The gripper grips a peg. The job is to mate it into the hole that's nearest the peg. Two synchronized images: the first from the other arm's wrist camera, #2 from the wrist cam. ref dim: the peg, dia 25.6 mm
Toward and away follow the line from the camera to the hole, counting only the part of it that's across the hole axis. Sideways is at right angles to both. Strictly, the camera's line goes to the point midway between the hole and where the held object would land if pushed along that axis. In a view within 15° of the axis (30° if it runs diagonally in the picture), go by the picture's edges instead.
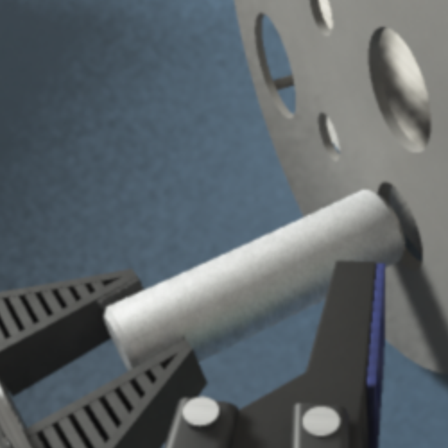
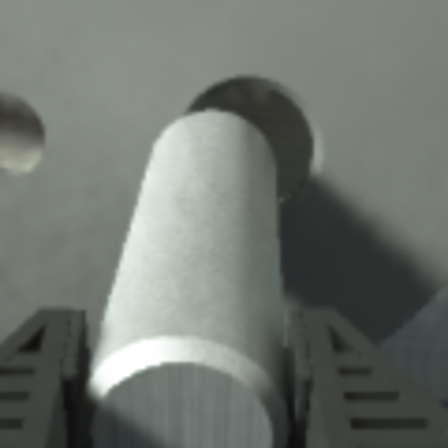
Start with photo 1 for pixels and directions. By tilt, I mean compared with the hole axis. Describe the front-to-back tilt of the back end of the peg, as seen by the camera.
Leaning toward the camera

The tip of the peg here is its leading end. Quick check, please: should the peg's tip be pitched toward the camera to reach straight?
Yes

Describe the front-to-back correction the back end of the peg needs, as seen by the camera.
Leaning away from the camera

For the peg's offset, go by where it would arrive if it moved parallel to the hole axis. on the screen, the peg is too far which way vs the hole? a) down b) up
b

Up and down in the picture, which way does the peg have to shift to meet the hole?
Down

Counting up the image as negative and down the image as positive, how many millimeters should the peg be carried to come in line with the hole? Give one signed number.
+2.6 mm

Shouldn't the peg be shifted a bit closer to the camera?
Yes

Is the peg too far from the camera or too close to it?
Too far from the camera, by 7.7 mm.

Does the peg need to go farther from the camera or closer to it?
Closer to the camera, by 7.7 mm.

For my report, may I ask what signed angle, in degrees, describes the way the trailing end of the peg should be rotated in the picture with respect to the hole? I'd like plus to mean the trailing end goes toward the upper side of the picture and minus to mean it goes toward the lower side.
+5.6°
